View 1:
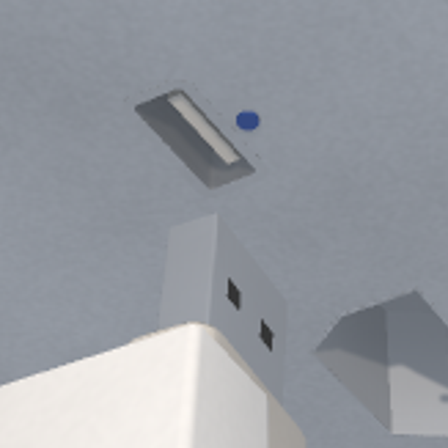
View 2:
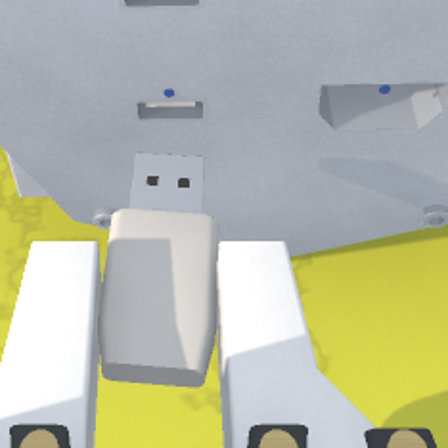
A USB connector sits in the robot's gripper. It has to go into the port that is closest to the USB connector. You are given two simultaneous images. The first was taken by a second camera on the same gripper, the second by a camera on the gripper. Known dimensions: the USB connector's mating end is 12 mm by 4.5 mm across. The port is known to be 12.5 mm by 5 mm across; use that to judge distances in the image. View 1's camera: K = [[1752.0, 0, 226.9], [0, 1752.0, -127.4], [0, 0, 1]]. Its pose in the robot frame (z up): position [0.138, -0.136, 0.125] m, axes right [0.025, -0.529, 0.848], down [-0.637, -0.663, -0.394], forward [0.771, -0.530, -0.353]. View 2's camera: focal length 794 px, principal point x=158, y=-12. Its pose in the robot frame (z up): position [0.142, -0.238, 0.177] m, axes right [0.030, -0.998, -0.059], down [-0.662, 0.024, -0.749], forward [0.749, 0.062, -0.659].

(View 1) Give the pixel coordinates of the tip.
x=229, y=264
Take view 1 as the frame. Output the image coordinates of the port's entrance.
x=195, y=140
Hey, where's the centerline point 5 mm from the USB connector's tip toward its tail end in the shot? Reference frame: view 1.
x=225, y=315
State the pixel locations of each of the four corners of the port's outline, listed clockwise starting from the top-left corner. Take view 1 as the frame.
x=131, y=107, x=180, y=86, x=257, y=171, x=209, y=190
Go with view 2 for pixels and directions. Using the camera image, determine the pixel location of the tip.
x=170, y=161
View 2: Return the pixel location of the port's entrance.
x=170, y=110
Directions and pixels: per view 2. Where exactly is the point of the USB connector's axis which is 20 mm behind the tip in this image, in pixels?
x=161, y=268
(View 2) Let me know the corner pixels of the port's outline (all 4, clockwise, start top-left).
x=136, y=102, x=202, y=101, x=203, y=118, x=138, y=119
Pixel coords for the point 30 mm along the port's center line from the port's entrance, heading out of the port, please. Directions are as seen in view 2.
x=166, y=254
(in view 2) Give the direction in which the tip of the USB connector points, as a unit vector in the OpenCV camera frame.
[0.08, -0.67, 0.73]
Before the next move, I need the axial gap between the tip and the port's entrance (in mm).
14
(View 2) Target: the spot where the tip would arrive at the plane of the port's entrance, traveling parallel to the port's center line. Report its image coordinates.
x=171, y=98
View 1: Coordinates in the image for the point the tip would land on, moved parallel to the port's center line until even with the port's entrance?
x=233, y=129
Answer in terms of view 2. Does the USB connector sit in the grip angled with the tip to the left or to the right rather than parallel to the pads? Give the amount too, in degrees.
5° right
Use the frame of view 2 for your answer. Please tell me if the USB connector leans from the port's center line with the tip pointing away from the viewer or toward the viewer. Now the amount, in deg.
1° toward
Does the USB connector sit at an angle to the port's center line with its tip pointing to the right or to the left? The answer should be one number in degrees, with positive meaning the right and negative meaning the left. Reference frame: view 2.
3
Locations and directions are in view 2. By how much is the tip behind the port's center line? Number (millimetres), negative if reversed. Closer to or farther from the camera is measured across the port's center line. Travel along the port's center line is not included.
-4
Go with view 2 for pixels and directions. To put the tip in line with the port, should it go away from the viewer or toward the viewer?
Away
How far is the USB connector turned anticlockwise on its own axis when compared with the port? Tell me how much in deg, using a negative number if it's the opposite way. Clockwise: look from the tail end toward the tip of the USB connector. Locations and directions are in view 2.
-3
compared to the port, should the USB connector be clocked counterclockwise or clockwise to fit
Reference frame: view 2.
counterclockwise
